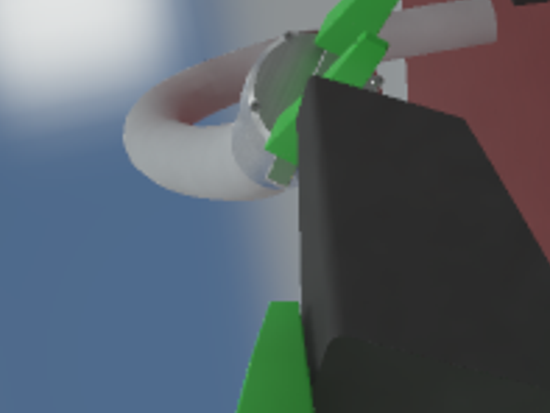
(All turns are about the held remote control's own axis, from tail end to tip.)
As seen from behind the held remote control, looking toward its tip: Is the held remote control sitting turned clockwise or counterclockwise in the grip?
Clockwise
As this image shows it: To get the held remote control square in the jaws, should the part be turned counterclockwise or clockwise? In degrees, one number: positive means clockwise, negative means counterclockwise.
-15
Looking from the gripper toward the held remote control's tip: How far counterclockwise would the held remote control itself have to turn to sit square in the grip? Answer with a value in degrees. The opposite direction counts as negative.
15
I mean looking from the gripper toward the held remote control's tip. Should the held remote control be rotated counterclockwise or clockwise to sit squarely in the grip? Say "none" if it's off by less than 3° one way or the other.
Counterclockwise
